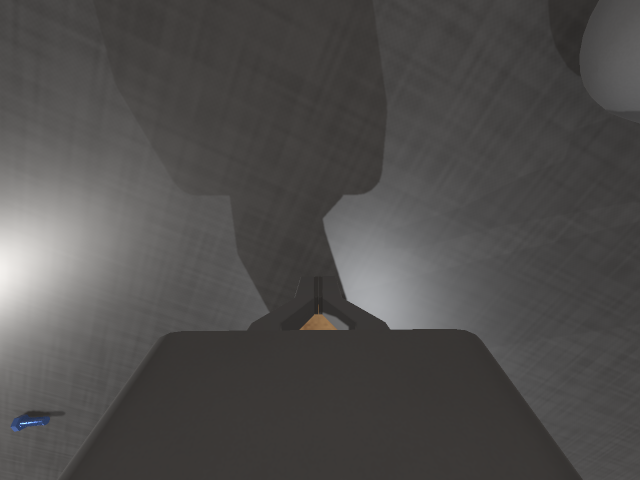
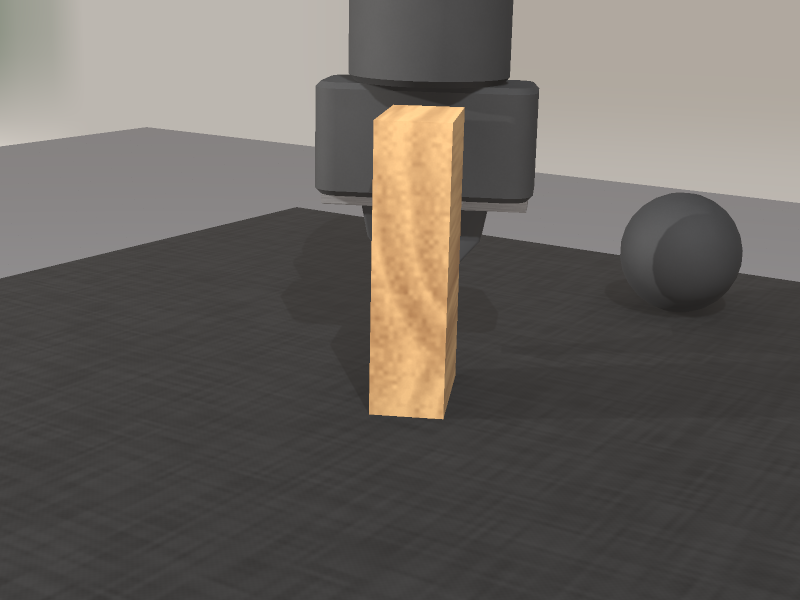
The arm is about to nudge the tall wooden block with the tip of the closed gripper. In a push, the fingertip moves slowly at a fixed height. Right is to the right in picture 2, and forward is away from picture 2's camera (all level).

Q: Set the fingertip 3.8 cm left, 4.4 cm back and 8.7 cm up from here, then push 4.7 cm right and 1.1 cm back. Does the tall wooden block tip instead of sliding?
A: Yes.
